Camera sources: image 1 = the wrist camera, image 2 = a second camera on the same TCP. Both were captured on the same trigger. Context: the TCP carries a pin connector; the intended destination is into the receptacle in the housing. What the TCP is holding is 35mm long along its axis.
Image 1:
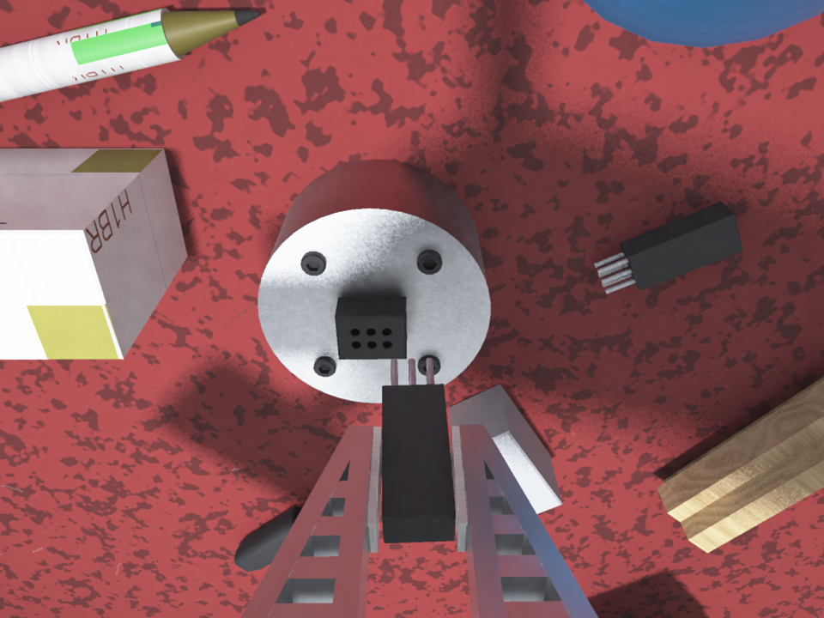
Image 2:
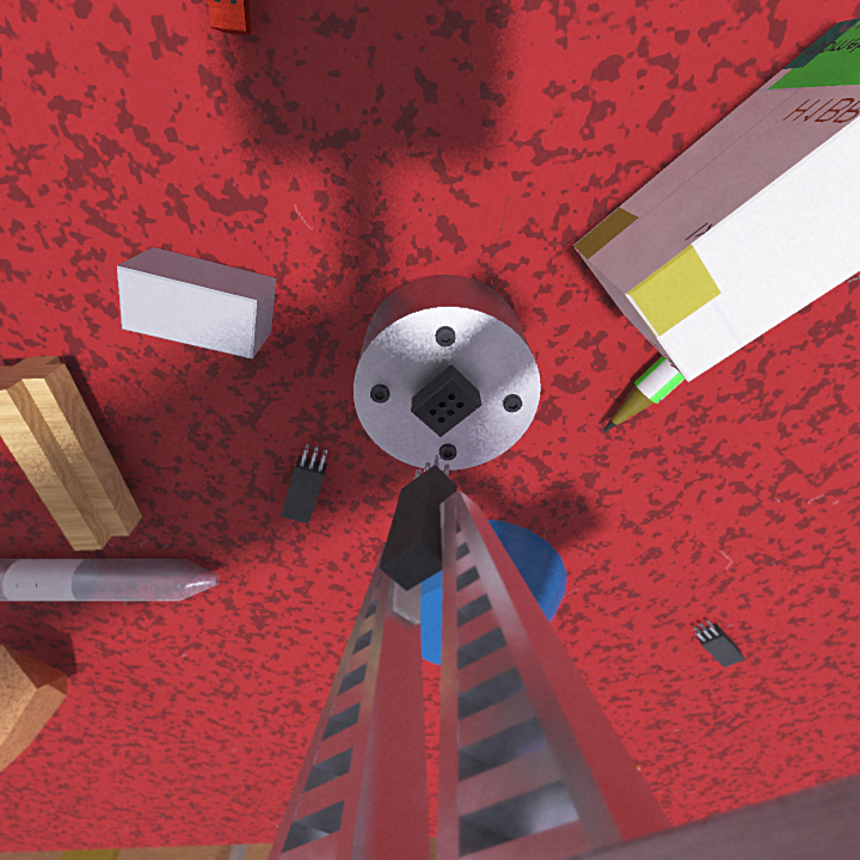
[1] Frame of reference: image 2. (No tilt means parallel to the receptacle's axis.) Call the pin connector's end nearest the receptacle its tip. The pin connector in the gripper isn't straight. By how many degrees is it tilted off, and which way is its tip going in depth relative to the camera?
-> 5°, tip away from the camera
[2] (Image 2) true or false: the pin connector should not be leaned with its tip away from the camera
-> true
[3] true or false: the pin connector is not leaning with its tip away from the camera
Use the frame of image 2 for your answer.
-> false
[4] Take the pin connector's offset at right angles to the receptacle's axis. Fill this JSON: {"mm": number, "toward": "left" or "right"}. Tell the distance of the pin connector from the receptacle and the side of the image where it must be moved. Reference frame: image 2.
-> {"mm": 4.3, "toward": "right"}
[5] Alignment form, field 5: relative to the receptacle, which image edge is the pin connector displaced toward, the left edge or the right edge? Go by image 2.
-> Left edge
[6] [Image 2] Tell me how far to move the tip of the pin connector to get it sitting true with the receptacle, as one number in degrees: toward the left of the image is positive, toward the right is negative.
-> 7°
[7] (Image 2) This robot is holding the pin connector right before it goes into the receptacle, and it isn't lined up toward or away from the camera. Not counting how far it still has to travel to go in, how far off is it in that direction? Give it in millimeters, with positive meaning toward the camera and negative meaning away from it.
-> -8.8 mm
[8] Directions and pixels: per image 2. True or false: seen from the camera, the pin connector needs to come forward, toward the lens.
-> True
